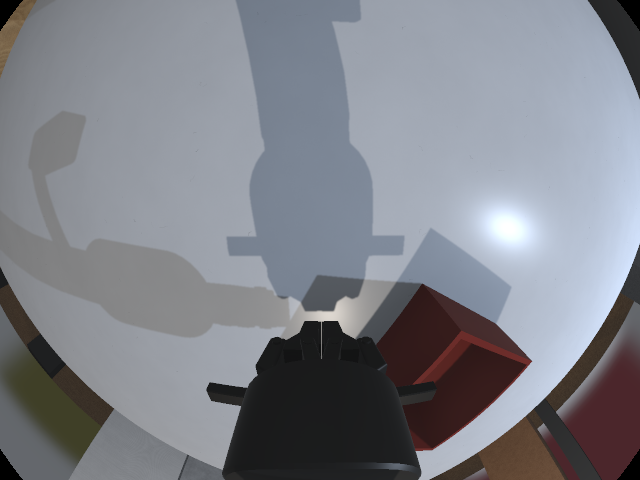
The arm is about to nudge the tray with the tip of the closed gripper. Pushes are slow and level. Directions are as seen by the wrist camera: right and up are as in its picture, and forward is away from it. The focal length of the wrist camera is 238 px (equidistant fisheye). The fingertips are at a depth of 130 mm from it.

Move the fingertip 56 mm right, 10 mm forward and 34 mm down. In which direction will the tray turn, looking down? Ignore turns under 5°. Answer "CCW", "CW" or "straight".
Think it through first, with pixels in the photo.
The push goes from (321, 337) to (403, 371).
In the photo, it goes mostly right.
The center of mass is at (429, 378).
The push's line passes through the center of mass.
Pushing right, through the center of mass, slides it with almost no turn.
Answer: straight

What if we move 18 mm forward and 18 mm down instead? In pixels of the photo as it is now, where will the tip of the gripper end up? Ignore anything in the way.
(321, 350)

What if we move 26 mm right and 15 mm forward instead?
(361, 327)
